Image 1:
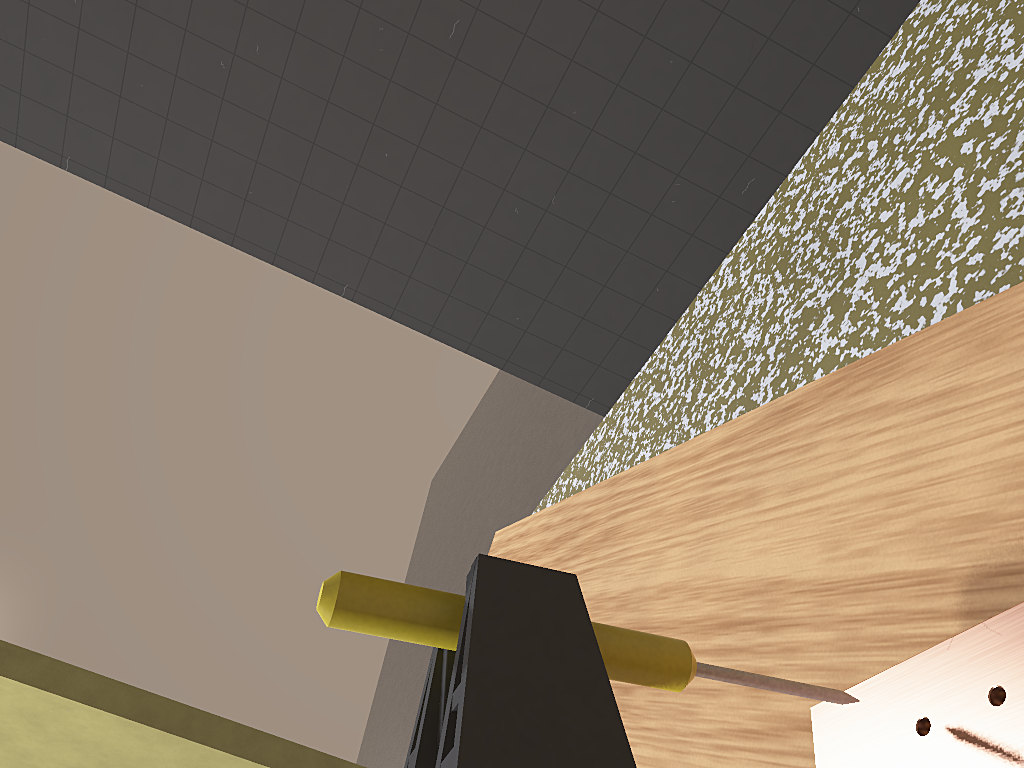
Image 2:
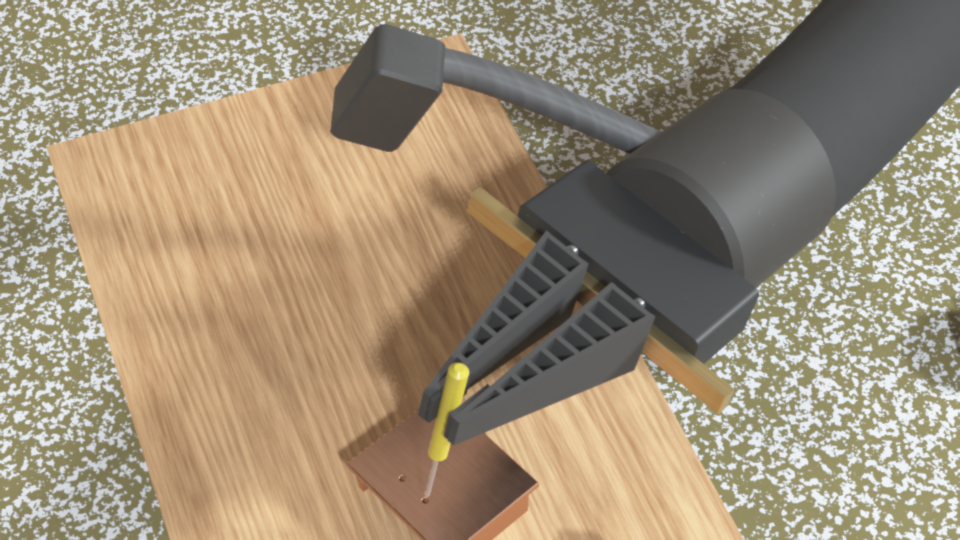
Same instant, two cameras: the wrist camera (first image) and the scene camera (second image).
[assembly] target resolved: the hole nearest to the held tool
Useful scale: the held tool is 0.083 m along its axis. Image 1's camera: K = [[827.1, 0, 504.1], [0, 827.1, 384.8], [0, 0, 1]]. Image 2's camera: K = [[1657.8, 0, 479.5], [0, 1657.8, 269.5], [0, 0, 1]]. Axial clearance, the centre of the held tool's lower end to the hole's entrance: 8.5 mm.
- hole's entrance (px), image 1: [923, 726]
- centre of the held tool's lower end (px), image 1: [859, 701]
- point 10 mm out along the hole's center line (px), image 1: [868, 703]
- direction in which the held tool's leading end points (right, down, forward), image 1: [0.94, 0.25, 0.23]
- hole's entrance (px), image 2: [425, 500]
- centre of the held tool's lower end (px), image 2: [426, 498]
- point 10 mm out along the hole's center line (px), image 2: [424, 487]
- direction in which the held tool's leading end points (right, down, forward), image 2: [-0.16, 0.65, 0.75]
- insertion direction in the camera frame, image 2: [0.00, 0.62, 0.78]
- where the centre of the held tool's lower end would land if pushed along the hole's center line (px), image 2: [426, 509]
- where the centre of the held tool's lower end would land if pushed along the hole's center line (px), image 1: [904, 719]

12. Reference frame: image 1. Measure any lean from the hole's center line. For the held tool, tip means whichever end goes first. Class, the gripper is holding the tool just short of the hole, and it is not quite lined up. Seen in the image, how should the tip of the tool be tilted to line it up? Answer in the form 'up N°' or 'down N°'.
down 10°

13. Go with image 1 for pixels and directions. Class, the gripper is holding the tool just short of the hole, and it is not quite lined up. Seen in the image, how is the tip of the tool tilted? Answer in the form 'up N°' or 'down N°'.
up 10°

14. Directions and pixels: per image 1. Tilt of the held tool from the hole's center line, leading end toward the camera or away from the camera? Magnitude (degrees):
away, 1°

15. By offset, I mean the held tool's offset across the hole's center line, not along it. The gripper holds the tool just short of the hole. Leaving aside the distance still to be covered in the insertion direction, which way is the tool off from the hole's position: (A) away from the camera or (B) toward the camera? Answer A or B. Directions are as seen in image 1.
A

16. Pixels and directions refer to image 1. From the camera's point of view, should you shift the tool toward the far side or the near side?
The near side
